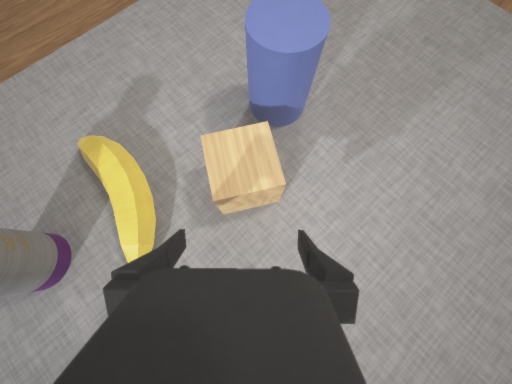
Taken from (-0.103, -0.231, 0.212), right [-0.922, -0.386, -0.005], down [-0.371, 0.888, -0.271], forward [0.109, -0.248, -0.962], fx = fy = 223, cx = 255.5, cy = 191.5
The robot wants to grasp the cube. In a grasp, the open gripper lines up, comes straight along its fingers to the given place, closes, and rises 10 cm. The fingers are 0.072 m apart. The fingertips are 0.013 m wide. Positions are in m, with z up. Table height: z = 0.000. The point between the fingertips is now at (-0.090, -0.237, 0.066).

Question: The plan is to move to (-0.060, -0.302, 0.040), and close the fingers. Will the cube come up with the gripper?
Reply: Yes.

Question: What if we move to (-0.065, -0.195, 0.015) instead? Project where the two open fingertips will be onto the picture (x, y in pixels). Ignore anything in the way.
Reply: (154, 278) and (241, 279)
